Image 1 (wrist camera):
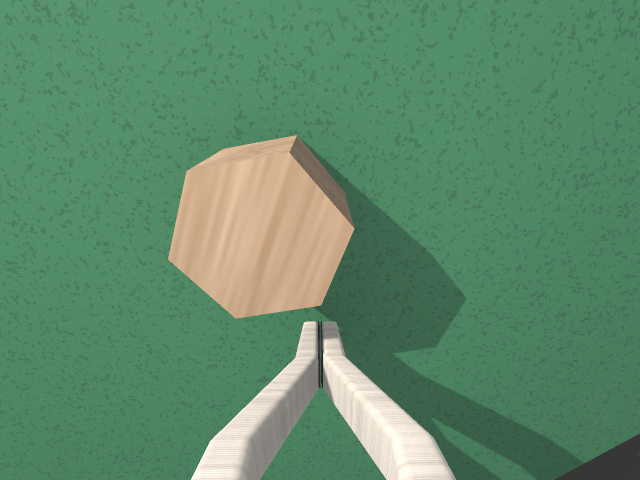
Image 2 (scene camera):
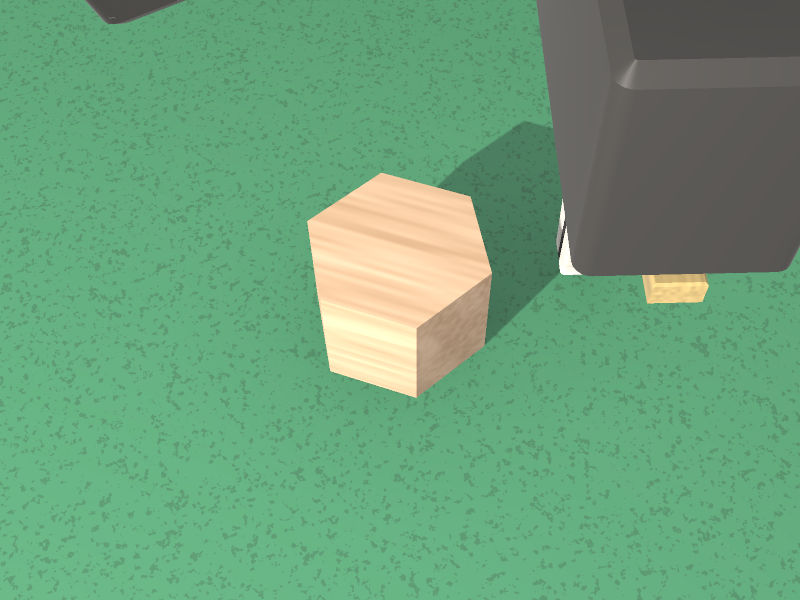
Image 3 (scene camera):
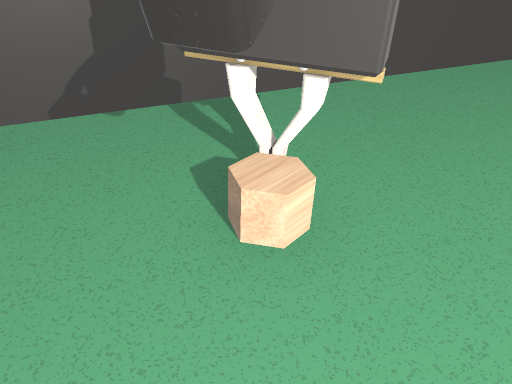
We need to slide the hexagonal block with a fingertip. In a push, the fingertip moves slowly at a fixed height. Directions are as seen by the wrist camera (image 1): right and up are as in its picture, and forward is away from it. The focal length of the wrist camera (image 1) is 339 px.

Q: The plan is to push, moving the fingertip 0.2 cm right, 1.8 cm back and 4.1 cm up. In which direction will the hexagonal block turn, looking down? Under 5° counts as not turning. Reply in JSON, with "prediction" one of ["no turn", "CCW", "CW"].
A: {"prediction": "CCW"}

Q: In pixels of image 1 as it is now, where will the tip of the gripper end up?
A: (325, 219)
